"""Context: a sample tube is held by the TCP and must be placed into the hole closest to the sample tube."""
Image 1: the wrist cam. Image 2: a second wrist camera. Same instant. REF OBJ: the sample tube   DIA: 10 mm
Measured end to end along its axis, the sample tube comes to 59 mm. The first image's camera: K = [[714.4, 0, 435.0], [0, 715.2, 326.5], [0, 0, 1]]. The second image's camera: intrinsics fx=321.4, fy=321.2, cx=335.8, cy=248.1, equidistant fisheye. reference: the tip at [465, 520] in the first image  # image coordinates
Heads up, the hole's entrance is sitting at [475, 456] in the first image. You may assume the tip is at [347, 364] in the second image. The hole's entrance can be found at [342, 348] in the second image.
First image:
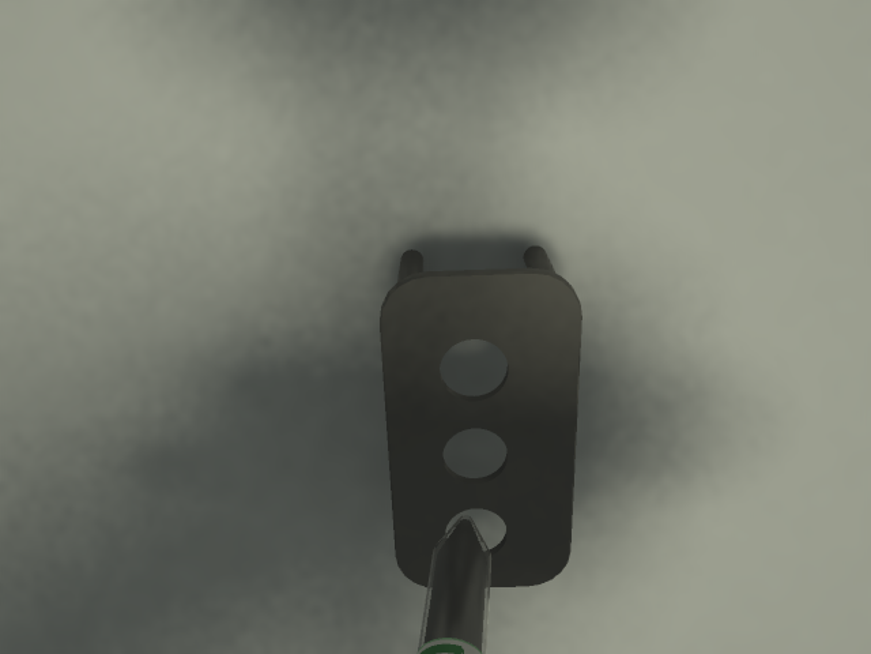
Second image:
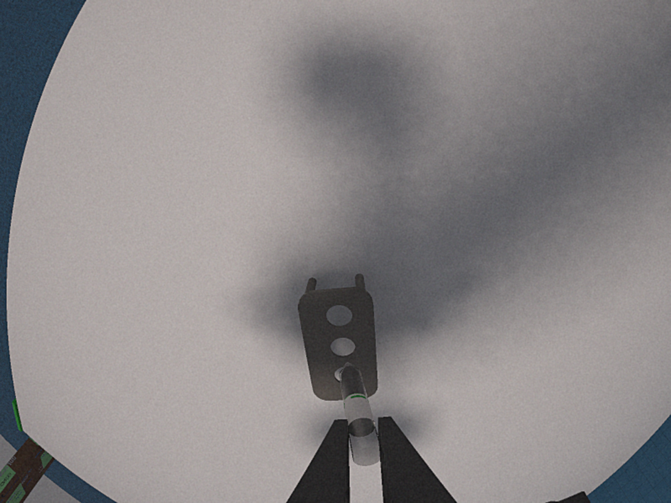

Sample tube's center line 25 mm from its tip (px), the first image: [453, 636]
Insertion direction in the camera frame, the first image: [0.00, -0.38, 0.92]
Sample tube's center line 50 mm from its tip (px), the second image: [363, 438]
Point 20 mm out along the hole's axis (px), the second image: [342, 371]
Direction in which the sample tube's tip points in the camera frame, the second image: [-0.08, -0.21, 0.97]
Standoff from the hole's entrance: 17.4 mm
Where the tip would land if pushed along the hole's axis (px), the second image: [347, 344]
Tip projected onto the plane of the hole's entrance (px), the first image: [462, 465]
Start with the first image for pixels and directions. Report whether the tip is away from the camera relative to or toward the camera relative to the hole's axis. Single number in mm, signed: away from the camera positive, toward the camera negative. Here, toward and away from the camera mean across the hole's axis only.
1.9
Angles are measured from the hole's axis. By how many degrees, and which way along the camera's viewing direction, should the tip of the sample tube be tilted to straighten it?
4° away from the camera
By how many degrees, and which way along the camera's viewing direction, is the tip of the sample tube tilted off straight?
4° toward the camera
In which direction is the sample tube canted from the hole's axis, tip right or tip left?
Right
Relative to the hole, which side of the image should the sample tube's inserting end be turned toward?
Left
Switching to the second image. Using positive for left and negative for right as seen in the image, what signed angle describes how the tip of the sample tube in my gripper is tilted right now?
6°
